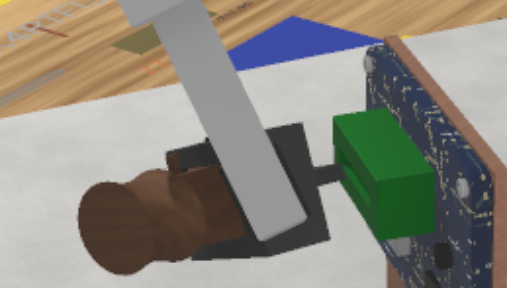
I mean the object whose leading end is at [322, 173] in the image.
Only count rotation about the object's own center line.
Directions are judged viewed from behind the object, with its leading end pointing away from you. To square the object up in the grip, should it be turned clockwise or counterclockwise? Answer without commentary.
Clockwise

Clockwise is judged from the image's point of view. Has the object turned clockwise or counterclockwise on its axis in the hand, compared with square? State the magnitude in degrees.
7° counterclockwise
